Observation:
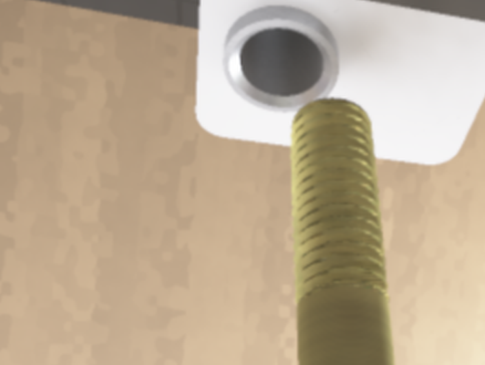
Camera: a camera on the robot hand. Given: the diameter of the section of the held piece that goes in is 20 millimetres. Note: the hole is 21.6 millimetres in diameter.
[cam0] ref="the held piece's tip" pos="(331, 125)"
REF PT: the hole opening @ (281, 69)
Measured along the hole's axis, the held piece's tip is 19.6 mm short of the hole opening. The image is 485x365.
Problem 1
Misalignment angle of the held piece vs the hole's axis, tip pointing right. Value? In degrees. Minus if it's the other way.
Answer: -2

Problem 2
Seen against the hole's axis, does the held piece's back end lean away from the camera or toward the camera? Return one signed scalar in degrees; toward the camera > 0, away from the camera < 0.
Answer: -1
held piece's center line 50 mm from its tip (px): (342, 305)
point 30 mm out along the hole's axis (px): (279, 159)
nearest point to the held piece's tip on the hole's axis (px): (280, 126)
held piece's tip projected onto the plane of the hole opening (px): (329, 68)
